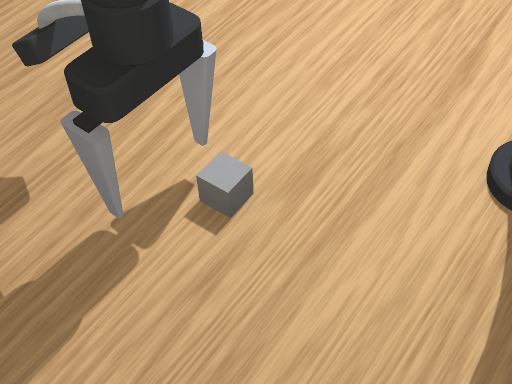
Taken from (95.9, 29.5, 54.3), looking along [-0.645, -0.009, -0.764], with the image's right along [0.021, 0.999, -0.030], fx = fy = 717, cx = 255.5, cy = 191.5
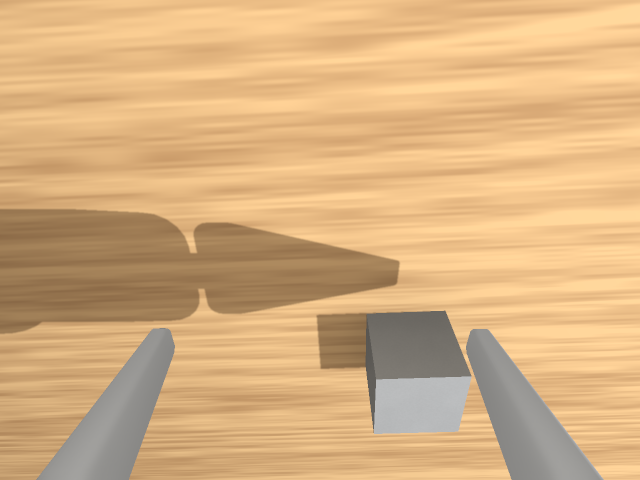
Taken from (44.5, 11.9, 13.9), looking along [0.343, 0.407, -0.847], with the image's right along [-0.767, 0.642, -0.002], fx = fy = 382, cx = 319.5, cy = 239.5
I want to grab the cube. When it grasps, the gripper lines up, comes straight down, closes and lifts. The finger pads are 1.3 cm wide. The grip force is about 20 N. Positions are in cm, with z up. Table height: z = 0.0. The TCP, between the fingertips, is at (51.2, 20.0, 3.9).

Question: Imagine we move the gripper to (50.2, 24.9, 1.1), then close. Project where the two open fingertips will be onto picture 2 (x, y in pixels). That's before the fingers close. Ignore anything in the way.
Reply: (288, 340) and (518, 340)

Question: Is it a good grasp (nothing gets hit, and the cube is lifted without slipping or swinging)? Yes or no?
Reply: Yes
